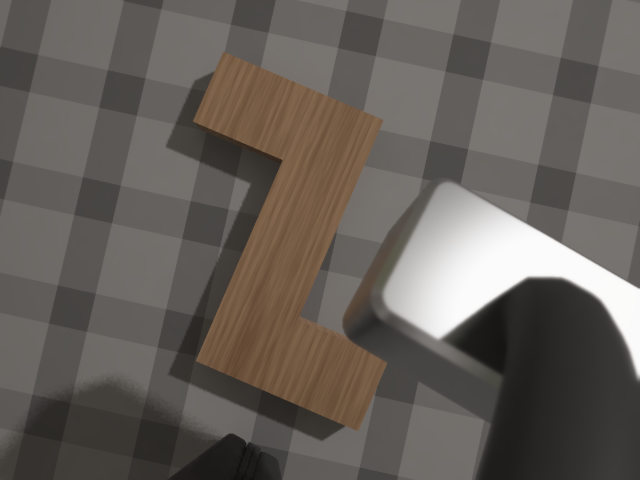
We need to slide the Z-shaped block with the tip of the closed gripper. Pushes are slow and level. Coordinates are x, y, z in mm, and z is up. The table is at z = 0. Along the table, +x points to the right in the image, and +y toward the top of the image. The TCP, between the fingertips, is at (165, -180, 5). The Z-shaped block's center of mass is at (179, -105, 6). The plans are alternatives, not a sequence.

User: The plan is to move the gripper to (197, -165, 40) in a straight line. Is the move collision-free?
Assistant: Yes

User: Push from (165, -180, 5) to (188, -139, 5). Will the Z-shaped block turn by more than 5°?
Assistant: Yes.

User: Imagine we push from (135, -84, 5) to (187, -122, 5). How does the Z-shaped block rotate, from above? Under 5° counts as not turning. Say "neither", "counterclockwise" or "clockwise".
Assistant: counterclockwise

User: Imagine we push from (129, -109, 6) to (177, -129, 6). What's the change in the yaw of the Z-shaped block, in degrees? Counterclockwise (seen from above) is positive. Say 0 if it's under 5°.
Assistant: 26

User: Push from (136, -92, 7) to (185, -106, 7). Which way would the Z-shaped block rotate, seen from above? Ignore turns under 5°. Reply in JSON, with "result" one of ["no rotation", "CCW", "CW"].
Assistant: {"result": "no rotation"}

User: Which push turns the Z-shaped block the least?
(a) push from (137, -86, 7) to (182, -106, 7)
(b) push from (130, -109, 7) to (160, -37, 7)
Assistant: (a)
